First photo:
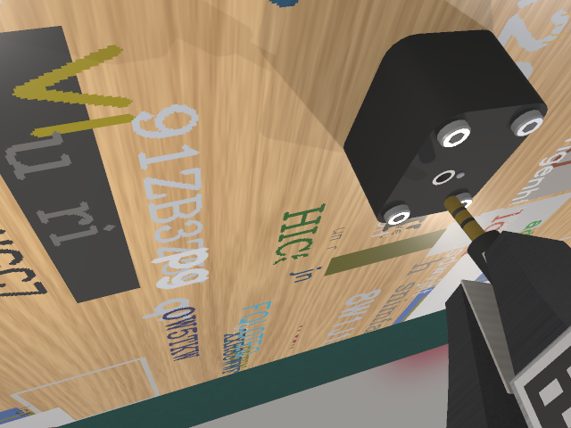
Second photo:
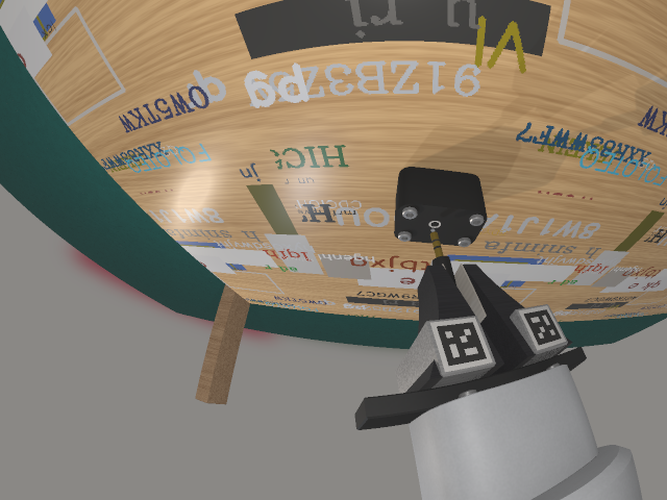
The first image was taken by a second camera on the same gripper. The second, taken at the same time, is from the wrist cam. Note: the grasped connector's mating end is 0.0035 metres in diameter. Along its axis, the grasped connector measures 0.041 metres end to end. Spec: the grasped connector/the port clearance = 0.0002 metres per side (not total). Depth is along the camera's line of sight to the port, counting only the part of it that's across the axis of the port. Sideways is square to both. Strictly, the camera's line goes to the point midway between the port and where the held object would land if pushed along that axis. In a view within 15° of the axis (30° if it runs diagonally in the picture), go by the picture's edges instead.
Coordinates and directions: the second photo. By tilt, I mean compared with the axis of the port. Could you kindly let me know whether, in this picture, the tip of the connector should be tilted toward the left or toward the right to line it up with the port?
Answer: The tip should be tilted toward the right.
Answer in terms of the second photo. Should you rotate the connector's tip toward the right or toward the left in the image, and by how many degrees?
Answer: Toward the right, 12°
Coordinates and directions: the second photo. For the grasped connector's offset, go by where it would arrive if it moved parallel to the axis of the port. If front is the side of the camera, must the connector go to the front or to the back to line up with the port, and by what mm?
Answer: To the back, 1.2 mm.
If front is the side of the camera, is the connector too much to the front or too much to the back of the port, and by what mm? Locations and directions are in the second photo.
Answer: Too much to the front, 1.2 mm.
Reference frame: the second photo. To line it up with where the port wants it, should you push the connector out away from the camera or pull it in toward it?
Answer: Push out
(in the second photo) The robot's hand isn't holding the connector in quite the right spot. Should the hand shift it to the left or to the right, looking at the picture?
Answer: It should shift it to the right.
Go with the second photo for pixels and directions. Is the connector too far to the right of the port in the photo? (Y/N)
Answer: N
